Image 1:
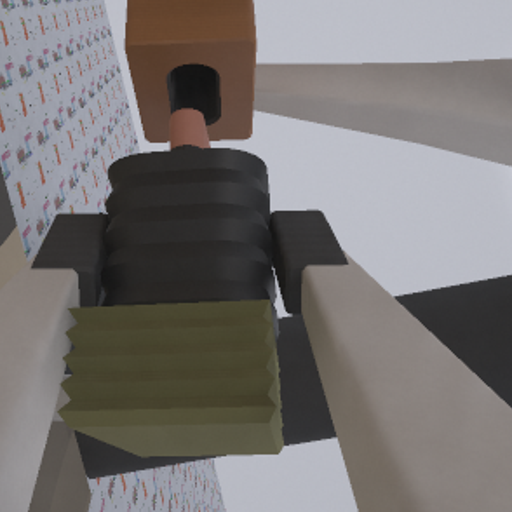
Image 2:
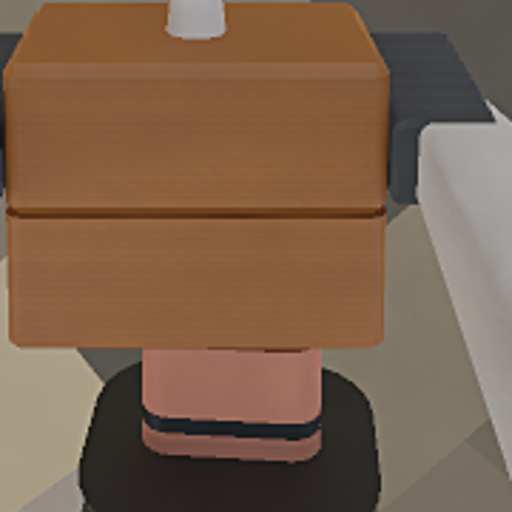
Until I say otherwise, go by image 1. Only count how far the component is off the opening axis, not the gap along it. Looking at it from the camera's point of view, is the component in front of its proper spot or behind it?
behind
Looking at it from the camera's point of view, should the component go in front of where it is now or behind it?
front
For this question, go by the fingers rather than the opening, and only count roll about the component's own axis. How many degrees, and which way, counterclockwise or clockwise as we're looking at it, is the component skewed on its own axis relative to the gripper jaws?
8 degrees counterclockwise
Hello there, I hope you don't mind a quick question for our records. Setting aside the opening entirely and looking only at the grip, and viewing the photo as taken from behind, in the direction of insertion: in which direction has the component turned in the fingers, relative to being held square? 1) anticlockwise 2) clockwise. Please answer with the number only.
1
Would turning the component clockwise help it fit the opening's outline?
Yes.
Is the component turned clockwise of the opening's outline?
No.
